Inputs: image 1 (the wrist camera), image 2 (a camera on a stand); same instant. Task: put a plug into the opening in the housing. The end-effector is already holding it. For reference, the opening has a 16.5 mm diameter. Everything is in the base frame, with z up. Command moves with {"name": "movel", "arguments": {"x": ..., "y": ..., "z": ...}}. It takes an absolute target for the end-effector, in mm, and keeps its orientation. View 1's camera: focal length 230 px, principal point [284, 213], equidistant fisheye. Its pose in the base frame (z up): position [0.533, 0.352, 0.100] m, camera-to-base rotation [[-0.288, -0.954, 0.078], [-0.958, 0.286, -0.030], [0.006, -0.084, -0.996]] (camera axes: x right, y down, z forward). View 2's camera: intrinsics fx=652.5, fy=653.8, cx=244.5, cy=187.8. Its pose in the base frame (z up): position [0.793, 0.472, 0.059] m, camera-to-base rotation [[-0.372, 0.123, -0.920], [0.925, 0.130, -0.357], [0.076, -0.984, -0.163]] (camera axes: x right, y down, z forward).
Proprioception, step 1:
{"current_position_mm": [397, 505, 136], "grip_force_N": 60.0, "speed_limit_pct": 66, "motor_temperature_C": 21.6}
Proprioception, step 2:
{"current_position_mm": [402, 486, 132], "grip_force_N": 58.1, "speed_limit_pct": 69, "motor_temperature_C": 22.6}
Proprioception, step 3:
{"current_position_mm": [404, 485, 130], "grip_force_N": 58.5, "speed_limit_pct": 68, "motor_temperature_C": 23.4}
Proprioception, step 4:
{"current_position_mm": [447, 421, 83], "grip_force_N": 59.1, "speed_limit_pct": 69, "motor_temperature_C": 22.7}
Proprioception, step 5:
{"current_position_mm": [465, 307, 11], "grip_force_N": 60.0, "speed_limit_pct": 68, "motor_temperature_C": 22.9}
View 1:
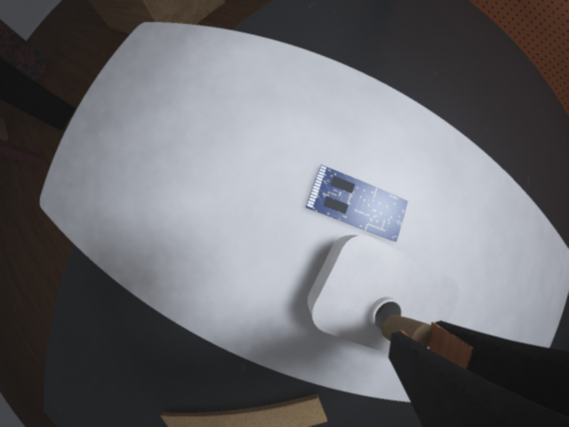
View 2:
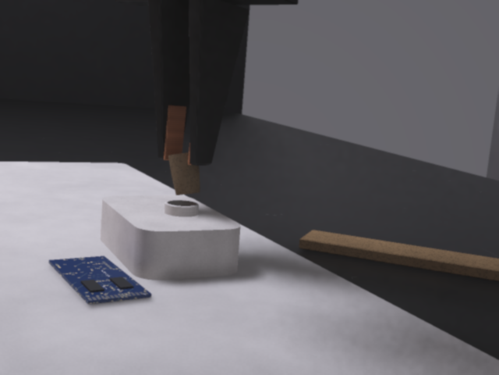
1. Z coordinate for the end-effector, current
11 mm

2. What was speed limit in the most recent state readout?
68%

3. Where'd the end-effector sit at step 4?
[447, 421, 83]

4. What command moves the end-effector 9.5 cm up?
{"name": "movel", "arguments": {"x": 465, "y": 307, "z": 106}}
